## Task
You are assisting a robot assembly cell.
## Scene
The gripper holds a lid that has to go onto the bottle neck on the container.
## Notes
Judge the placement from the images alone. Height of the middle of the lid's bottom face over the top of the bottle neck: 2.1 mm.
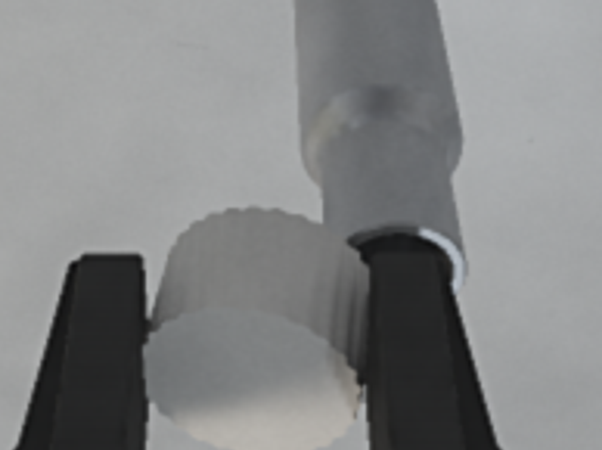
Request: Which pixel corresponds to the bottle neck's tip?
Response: (396, 274)

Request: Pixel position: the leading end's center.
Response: (269, 282)

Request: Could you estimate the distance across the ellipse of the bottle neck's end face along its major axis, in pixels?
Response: 140

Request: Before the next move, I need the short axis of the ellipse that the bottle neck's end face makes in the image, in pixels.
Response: 98

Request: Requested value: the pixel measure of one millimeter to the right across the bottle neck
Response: 8.9

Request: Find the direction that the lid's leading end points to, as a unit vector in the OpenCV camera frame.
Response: [0.17, -0.54, 0.83]

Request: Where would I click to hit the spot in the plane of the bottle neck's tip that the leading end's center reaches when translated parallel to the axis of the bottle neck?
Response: (269, 268)

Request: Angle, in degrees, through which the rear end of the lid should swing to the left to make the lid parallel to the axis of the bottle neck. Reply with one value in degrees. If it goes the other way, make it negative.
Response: -10

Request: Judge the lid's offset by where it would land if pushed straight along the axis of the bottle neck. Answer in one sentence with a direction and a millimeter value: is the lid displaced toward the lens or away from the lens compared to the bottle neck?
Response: It is displaced 2.1 mm toward the lens.

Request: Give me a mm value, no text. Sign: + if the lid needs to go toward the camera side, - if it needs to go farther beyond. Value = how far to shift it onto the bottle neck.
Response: -2.1

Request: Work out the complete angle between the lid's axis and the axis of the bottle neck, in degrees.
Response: 10
